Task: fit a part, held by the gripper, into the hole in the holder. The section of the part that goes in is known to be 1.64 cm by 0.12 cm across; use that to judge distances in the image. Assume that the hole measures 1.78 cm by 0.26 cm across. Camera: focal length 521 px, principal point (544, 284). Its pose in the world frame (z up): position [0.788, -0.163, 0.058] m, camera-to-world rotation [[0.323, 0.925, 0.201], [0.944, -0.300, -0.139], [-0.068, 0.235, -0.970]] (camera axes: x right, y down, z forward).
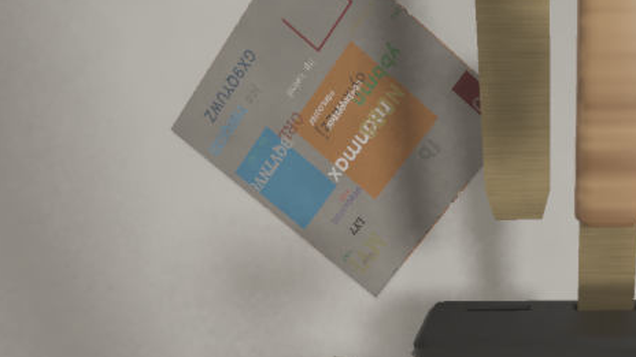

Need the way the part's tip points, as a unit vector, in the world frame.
[0.93, -0.32, -0.15]
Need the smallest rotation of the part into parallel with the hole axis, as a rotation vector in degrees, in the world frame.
[0, 0, 0]
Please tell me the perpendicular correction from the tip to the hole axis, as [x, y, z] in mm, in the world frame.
[-3.9, -7.3, -8.7]
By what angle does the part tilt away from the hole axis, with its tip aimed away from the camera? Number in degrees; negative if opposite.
0
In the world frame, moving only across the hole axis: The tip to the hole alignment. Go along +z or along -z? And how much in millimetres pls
8.7 mm -z
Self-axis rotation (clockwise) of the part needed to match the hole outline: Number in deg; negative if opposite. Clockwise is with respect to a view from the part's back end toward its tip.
+3
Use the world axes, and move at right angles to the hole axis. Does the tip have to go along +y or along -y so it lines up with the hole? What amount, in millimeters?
7.3 mm -y
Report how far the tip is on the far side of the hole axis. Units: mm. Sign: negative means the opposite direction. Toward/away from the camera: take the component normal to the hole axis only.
-9.9
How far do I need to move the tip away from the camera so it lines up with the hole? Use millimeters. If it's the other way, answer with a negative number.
+9.9
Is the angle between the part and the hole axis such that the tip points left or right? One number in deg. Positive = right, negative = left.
0
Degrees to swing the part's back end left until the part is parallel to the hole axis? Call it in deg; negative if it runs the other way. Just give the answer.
0
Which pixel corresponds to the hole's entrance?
(497, 307)
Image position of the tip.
(518, 219)
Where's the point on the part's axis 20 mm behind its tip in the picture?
(516, 139)
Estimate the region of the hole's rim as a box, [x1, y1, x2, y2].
[466, 305, 527, 309]
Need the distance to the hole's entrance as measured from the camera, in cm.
15.5 cm
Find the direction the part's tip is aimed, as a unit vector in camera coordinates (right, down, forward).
[0.01, 0.92, 0.38]
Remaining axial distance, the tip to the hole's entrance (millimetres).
29.4 mm
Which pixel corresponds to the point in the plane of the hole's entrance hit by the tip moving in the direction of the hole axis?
(521, 321)
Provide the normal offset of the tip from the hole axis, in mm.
12.1
